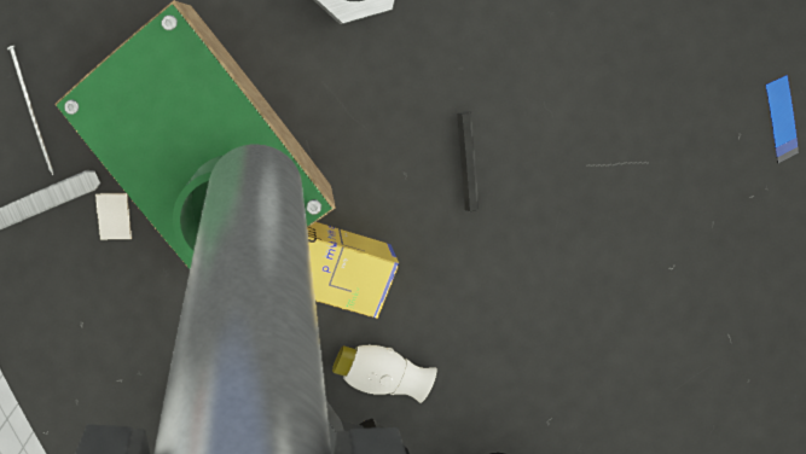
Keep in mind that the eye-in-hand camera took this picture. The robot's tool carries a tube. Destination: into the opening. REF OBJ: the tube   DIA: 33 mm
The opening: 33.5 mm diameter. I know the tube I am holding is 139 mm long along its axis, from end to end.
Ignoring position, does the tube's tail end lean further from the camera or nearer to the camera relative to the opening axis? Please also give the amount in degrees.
9 degrees further

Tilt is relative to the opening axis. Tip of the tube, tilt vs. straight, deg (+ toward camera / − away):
9°

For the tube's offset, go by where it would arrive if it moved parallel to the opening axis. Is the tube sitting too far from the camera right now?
No

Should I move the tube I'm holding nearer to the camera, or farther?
I should move it farther.

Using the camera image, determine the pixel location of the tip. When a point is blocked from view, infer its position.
[255, 187]

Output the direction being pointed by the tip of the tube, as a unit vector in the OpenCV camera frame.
[0.00, -0.47, 0.88]

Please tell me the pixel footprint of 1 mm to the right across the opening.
2.7

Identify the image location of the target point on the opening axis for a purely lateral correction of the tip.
[223, 225]

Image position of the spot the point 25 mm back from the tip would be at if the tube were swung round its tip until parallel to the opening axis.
[250, 206]

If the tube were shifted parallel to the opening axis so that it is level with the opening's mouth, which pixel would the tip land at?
[256, 185]
